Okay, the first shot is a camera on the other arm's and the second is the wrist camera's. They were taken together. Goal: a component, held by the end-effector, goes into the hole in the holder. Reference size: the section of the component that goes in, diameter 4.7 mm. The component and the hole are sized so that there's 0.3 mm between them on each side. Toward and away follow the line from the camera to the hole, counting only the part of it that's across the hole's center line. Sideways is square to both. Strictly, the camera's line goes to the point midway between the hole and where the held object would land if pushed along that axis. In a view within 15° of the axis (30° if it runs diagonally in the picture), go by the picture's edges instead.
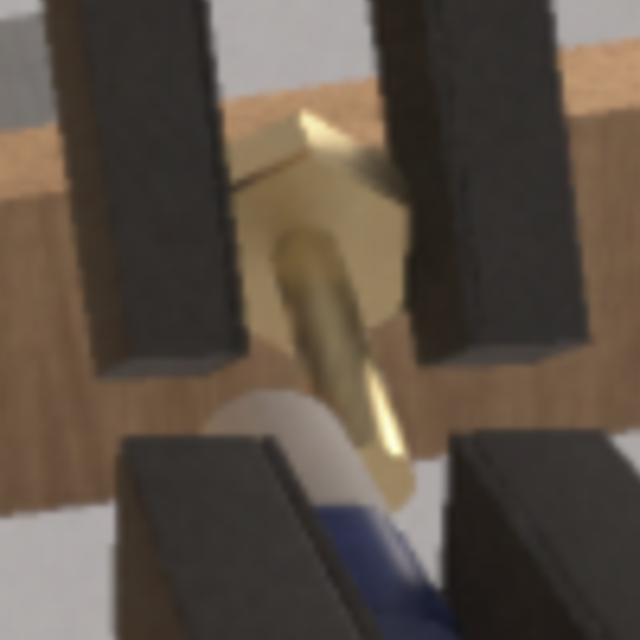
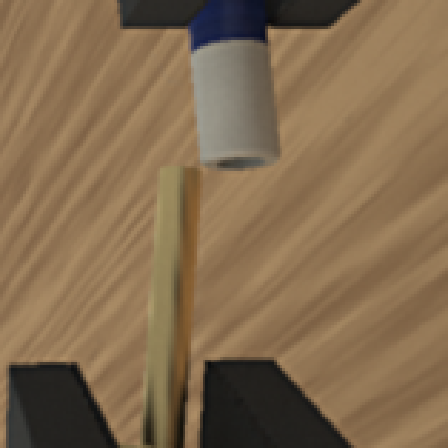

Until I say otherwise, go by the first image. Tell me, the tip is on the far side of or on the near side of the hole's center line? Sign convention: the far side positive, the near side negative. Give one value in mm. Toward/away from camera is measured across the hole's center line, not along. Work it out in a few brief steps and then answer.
The first image: tip at [372, 482], hole at [268, 453]
The second image: tip at [180, 171], hole at [240, 162]
Let g be the gap along the axis, d the offset away from the first image's camera, and s the offset to the right in the first image
s ≈ 4.3 mm
In the first image it looks -3.8 mm out along the axis: 0.52 g - 0.86 d + 0.02 s = -3.8
In the second image it looks 0.5 mm out along the axis: 0.97 g + 0.16 d - 0.18 s = 0.5
Solving: g = 0.5 mm, d = 4.8 mm
Answer: 4.8

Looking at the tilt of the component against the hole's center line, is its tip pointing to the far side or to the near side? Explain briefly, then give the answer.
Tip at [372, 482]
30 mm back along its center line: [309, 270]
If it were straight, that would be at [245, 266]
The difference has a component of 29.6 px to the far side
At about 13.5 px/mm, that's 29.6 / 13.5 = 2.2 mm
Its tail end leans asin(2.2 / 30) = 4° that way, so its tip points to the near side
Answer: near side

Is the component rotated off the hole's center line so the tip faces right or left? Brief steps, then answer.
Tip at [372, 482]
30 mm back along its center line: [309, 270]
If it were straight, that would be at [245, 266]
The difference has a component of 54.5 px right
At about 15.22 px/mm, that's 54.5 / 15.22 = 3.6 mm
Its tail end leans asin(3.6 / 30) = 7° that way, so its tip points left
Answer: left

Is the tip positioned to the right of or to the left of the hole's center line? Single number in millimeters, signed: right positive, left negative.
4.3
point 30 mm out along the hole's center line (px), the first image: [156, 241]
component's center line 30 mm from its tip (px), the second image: [162, 432]
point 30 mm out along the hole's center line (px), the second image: [266, 431]
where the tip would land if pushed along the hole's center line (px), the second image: [180, 167]
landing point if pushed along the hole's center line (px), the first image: [375, 486]

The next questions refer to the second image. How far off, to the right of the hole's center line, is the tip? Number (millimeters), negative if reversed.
-6.5

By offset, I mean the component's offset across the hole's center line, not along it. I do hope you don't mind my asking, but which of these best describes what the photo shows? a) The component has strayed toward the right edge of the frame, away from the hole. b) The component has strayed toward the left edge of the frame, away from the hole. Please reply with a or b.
b
